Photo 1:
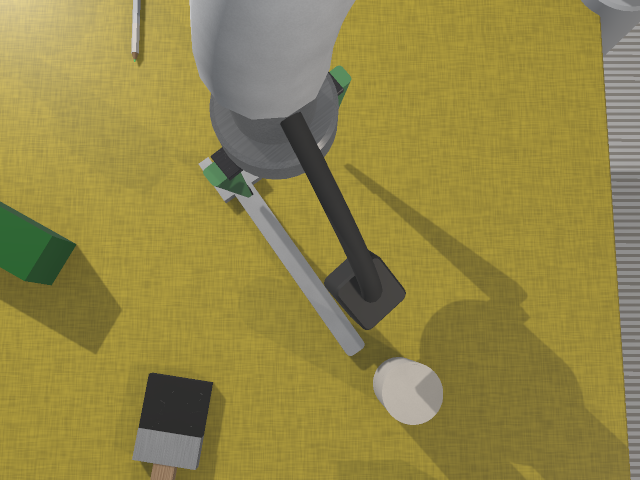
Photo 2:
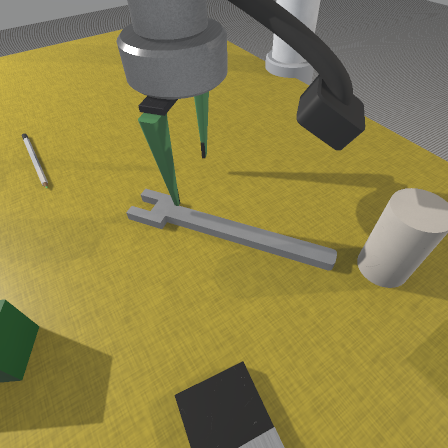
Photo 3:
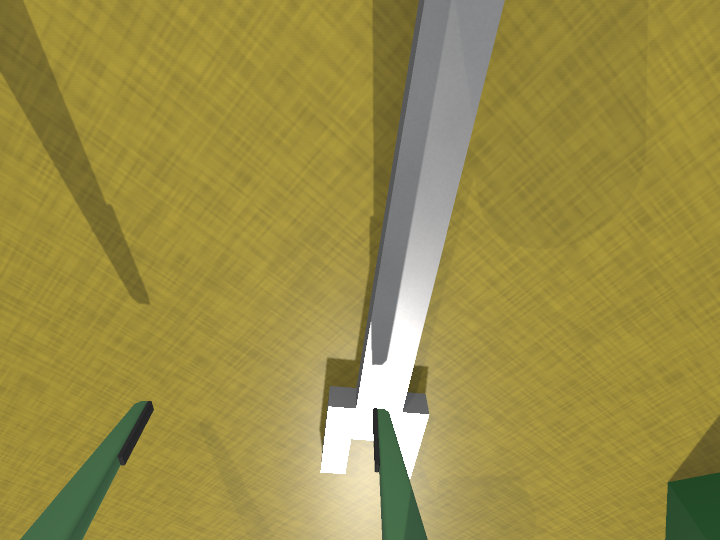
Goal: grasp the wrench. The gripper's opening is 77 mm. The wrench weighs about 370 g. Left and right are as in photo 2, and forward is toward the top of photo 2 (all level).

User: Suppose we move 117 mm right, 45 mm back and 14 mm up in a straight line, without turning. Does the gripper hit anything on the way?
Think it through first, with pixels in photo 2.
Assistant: Path of the gripper's tip: (191, 179) to (306, 197)
Height above the table: 21 mm to 35 mm
Nothing is in the way.
Answer: No.
